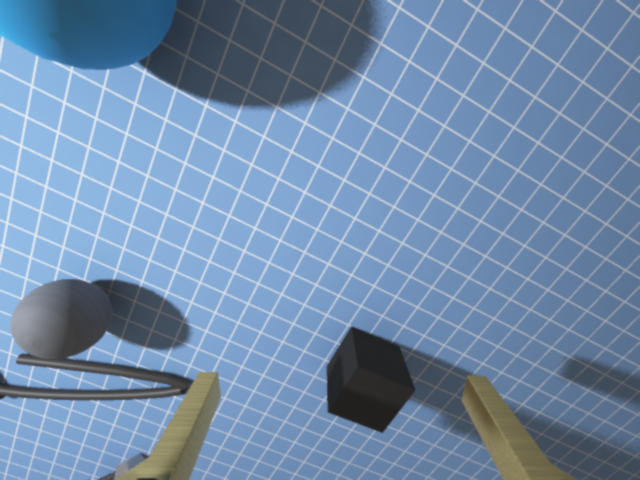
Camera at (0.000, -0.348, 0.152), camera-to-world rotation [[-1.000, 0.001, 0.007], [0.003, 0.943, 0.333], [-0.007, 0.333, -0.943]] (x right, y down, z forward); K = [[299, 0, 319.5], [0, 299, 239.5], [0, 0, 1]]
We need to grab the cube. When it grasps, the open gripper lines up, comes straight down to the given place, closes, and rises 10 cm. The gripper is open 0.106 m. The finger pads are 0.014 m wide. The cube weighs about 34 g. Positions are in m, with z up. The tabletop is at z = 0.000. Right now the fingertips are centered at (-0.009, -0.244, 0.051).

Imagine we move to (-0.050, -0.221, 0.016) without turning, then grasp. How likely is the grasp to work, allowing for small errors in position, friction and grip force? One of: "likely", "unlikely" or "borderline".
likely

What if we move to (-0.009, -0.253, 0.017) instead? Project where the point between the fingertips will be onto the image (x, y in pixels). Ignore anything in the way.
(338, 324)

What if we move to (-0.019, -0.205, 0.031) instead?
(358, 414)

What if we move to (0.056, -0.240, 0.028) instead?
(213, 357)

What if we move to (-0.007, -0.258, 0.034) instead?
(336, 337)
